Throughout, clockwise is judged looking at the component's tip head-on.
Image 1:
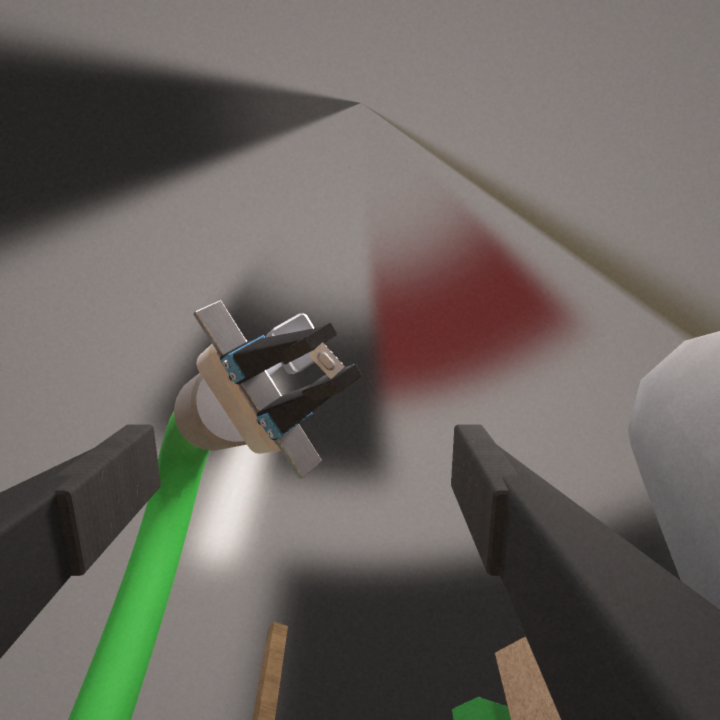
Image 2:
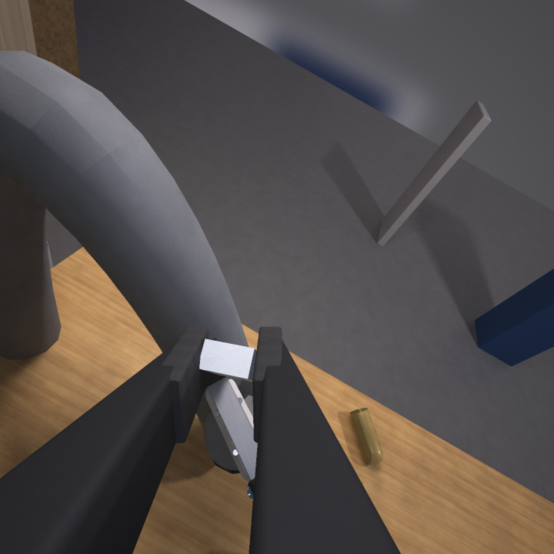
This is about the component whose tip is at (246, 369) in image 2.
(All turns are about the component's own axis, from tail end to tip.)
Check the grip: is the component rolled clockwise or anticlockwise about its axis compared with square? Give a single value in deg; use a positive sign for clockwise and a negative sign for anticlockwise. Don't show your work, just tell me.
-11.3

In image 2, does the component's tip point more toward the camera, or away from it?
away

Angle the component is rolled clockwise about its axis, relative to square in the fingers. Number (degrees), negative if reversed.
-11.3

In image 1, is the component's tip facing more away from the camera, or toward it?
toward
